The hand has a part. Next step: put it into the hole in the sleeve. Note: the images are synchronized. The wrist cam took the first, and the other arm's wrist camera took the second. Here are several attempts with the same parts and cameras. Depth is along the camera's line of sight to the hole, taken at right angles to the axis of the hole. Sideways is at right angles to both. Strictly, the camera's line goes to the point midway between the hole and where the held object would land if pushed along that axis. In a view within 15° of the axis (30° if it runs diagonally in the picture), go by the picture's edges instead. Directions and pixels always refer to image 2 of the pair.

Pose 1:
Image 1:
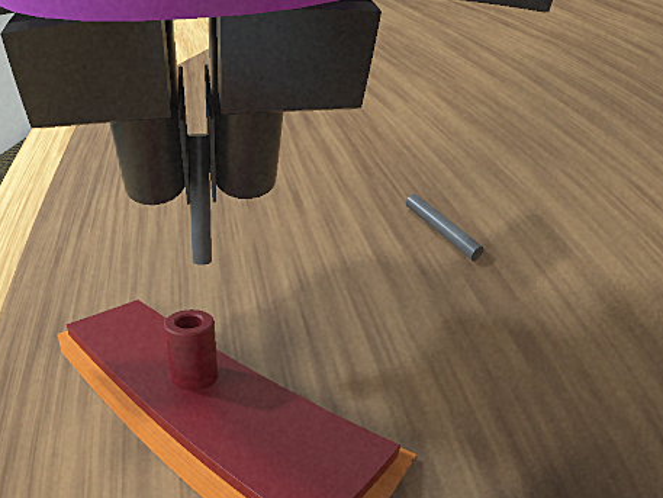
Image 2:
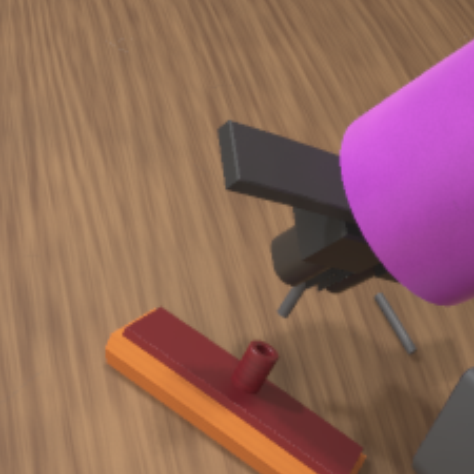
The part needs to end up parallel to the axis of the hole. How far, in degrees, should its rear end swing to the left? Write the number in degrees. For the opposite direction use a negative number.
2.4

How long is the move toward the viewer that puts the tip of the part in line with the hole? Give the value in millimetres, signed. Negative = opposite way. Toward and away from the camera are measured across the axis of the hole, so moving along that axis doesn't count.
6.9
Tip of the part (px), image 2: (282, 314)
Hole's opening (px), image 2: (264, 349)

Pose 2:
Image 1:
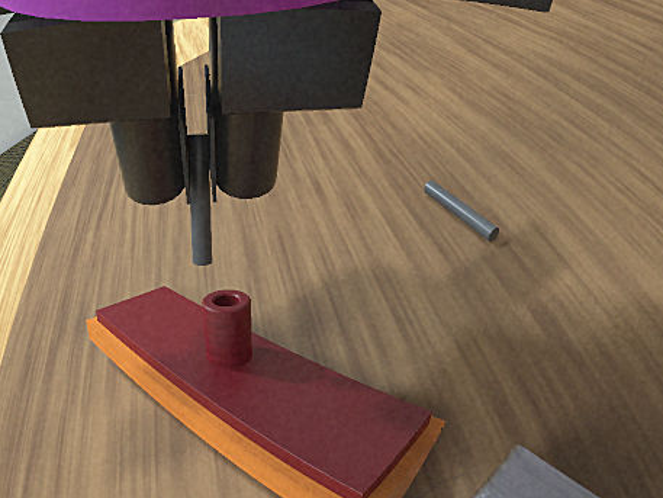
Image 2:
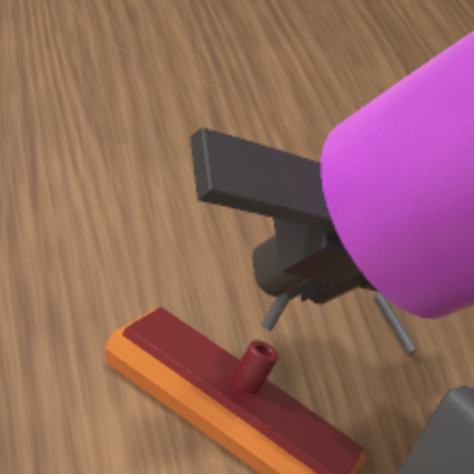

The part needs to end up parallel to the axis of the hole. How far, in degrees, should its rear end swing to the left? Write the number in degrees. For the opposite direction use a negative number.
0.6

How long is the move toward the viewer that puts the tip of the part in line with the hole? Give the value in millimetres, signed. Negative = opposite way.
-3.4

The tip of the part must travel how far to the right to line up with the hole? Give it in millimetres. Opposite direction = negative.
3.6
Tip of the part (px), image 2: (266, 326)
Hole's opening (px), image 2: (264, 349)

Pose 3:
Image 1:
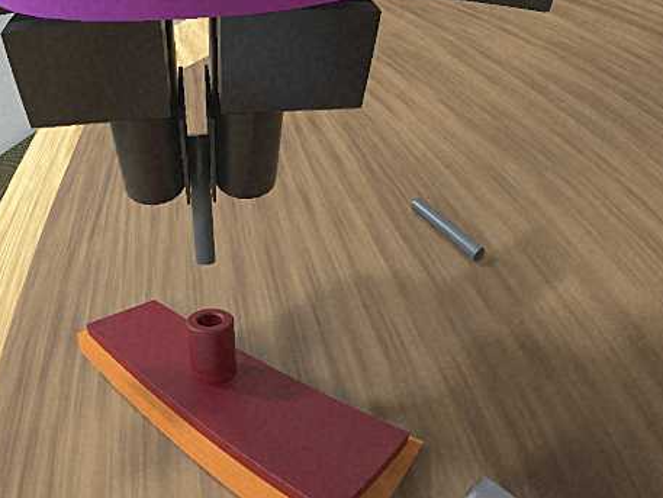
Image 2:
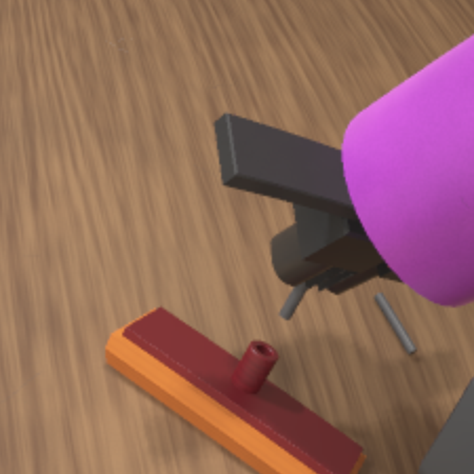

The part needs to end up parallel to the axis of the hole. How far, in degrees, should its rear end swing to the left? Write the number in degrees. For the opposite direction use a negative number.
0.0

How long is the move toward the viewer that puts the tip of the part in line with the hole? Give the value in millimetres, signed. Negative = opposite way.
0.0

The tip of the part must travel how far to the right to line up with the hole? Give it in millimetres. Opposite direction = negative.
0.0
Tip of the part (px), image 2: (284, 316)
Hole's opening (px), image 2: (264, 349)

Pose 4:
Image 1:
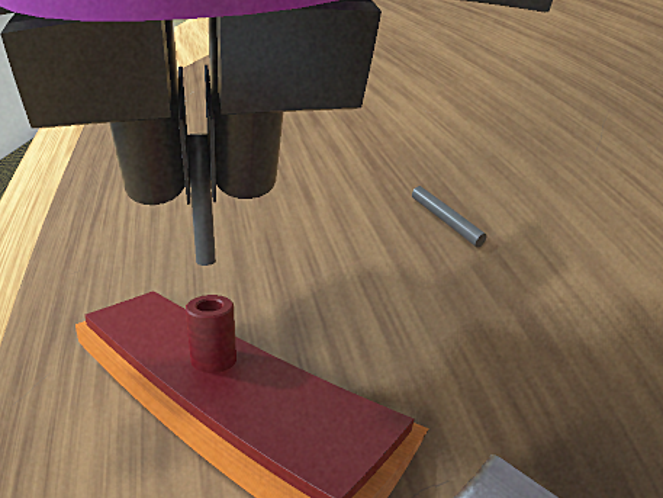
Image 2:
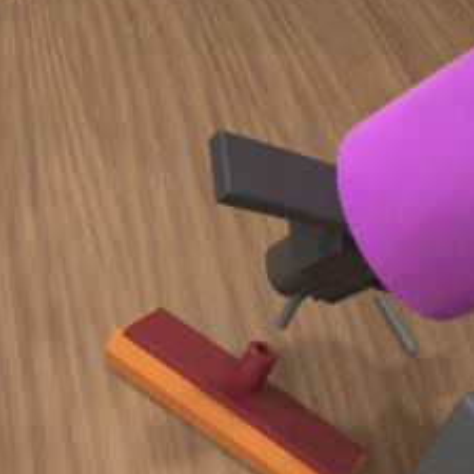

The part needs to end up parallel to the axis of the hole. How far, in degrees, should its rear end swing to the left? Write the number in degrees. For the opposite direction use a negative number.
-0.3

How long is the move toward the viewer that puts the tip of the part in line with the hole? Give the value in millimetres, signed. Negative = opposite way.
-0.4

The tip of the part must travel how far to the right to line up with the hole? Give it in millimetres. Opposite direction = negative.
-0.3
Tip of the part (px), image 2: (279, 326)
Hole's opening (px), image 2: (264, 349)

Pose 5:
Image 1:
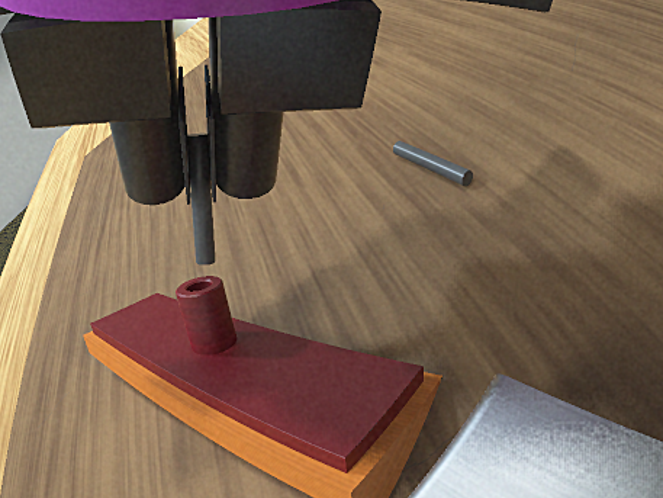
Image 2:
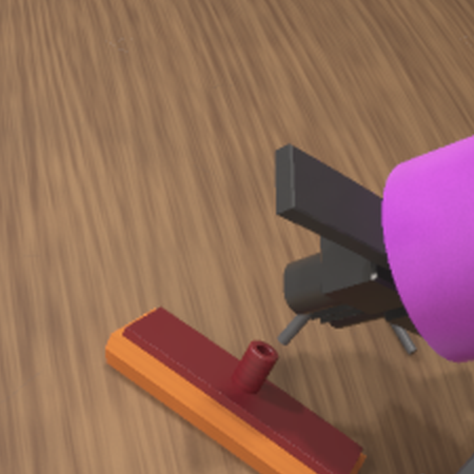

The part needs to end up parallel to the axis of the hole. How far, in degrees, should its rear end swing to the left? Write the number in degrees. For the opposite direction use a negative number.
9.9

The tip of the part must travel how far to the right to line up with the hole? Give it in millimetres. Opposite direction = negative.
-3.7
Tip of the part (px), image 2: (282, 341)
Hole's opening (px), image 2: (264, 349)
